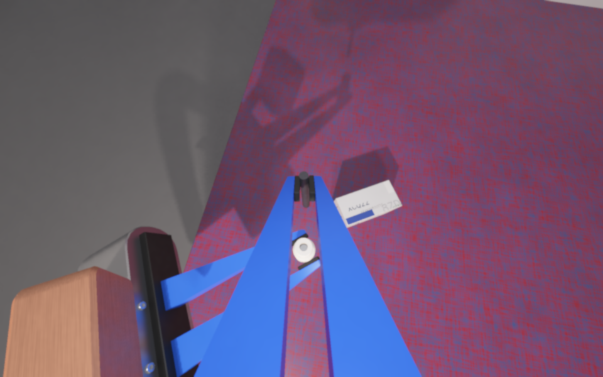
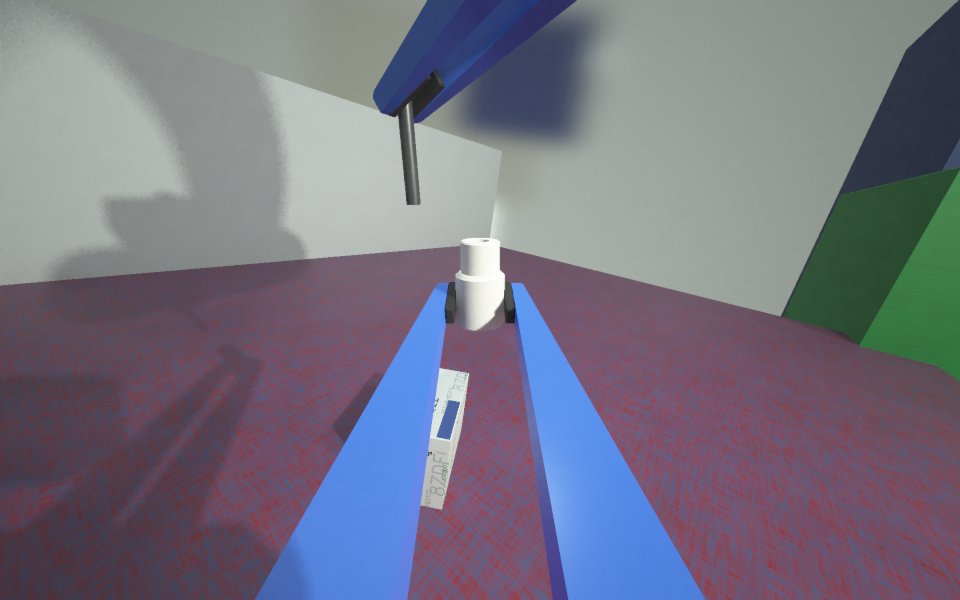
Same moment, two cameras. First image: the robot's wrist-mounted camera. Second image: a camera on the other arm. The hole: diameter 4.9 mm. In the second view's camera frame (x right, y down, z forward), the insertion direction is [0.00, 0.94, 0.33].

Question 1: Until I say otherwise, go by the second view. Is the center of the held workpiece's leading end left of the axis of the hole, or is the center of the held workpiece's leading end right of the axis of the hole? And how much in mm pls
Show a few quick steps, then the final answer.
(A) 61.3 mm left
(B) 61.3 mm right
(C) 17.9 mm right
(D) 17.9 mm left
Tip at (413, 204), hole at (480, 240)
Gap along the axis ≈ 8.5 mm
Pushed straight in, it lands at (415, 234)
Its miss has a component of 63.8 px left
Scale that way ≈ 3.57 px/mm
Offset = 63.8 / 3.57 = 17.9 mm
=> D
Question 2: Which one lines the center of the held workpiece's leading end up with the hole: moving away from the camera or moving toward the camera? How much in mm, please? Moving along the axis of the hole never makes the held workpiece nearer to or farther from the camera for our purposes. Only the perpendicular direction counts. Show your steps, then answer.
Tip at (413, 204), hole at (480, 240)
Gap along the axis ≈ 8.5 mm
Pushed straight in, it lands at (415, 234)
Its miss has a component of 7.1 px away from the camera
Scale that way ≈ 0.53 px/mm
Offset = 7.1 / 0.53 = 13.4 mm
=> toward, 13.4 mm
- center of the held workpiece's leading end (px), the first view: (306, 204)
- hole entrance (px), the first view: (303, 246)
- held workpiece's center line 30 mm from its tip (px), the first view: (304, 179)
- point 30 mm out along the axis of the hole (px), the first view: (301, 236)
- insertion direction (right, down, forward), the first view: [0.04, 0.42, 0.91]
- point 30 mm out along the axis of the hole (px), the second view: (480, 111)
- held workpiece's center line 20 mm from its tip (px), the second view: (406, 127)
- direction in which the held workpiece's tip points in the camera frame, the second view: [0.03, 0.94, 0.33]
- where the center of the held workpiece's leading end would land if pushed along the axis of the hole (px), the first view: (306, 209)
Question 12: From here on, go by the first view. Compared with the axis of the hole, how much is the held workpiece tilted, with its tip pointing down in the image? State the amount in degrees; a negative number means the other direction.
+1
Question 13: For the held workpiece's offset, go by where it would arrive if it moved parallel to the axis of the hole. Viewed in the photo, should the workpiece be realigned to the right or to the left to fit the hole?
Left
